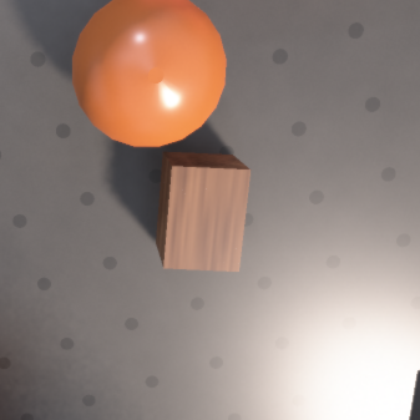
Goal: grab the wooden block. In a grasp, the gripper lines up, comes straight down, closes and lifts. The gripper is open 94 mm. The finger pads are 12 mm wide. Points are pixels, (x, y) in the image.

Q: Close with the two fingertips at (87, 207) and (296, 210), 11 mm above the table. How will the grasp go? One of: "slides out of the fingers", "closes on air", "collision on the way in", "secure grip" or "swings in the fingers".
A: secure grip
